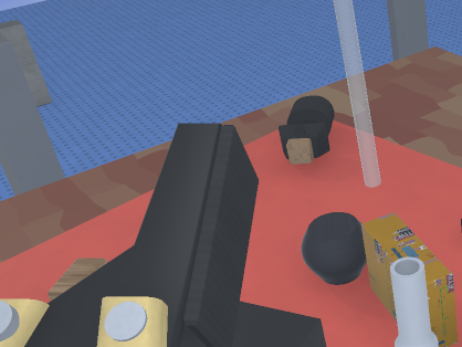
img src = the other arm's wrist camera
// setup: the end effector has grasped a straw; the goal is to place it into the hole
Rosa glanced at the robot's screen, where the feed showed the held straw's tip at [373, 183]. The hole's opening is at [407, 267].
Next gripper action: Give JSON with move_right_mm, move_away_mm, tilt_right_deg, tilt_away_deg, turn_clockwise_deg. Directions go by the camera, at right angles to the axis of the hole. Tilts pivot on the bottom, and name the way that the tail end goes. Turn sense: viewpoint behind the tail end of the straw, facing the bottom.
{"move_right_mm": 8.0, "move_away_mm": -22.5, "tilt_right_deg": 1, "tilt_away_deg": 0, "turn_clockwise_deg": 0}

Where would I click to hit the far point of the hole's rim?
[406, 259]

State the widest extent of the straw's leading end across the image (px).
16

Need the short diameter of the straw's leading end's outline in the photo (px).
8

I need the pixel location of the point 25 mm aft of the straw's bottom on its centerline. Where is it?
[362, 119]

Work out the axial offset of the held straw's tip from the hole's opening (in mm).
21.9

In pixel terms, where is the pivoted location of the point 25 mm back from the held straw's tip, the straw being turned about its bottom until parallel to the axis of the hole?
[364, 119]

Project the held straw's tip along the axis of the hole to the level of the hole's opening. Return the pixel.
[380, 233]

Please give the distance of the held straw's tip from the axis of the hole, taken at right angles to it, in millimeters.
23.9

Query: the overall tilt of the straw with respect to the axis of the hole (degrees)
1
